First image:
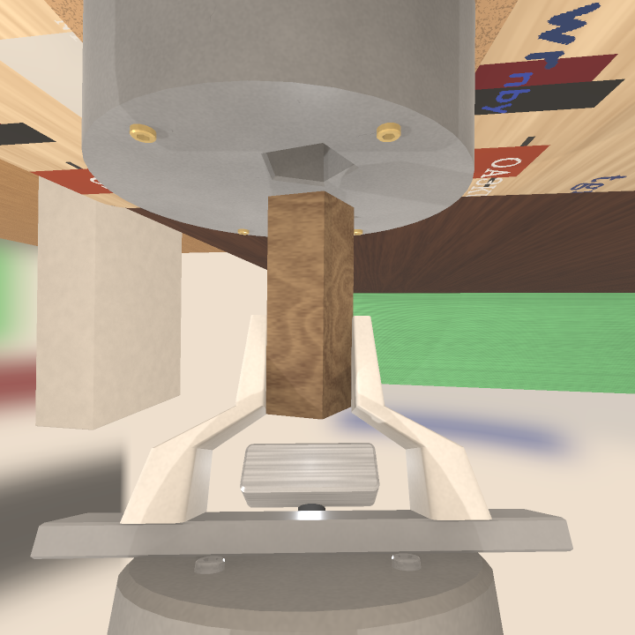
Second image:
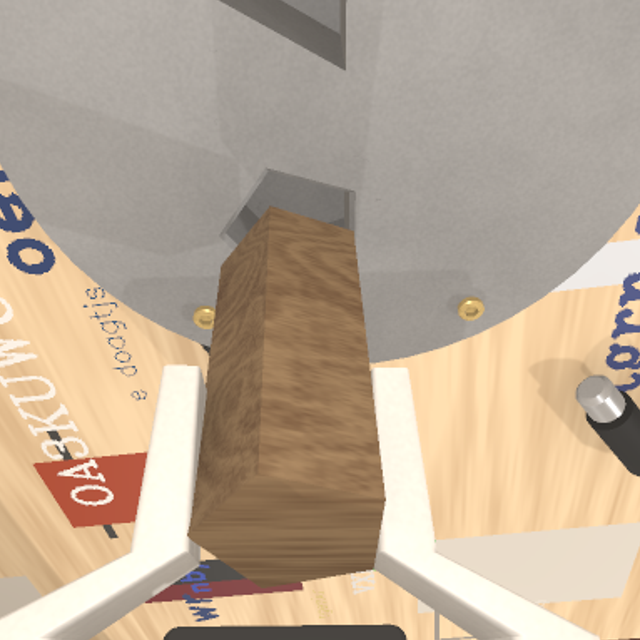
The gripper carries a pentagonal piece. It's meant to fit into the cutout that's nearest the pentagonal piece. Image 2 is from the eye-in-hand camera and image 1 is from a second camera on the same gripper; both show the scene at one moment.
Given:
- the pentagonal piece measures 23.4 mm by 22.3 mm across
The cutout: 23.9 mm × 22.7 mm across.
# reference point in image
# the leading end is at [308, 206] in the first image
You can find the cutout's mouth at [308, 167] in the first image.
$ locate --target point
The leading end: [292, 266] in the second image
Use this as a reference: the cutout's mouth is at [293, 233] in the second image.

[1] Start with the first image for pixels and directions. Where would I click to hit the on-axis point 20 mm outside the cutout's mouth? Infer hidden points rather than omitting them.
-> [307, 242]
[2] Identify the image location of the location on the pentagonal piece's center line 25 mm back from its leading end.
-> [307, 299]
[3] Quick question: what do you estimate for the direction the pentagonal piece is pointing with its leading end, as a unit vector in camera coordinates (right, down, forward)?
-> [0.01, -1.00, 0.01]
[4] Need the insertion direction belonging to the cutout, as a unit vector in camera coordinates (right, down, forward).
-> [0.01, -1.00, 0.01]
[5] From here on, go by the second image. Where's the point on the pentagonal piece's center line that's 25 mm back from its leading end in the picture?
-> [293, 366]
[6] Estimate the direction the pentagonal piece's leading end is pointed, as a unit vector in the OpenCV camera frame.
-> [-0.02, -0.68, 0.73]
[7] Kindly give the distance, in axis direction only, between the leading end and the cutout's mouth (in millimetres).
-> 10.5
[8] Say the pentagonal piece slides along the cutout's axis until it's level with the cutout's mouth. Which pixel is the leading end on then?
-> [292, 233]
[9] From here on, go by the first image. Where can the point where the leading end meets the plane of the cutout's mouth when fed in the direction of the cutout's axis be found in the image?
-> [308, 167]
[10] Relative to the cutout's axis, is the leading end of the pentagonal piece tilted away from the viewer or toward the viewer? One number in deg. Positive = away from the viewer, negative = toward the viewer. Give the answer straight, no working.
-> 0
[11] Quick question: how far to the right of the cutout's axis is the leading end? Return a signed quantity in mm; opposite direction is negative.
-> +0.2
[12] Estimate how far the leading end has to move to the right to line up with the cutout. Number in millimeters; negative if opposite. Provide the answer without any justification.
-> -0.2
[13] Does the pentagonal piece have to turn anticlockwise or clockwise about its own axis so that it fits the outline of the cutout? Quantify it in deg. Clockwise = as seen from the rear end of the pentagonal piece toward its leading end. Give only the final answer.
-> 3 deg anticlockwise
